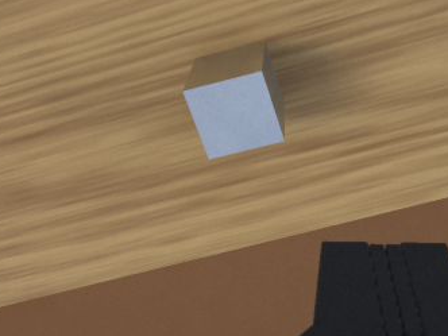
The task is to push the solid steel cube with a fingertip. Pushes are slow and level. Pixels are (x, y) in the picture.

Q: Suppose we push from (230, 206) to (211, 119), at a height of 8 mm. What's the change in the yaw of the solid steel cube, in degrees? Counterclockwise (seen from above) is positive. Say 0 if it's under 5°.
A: -17
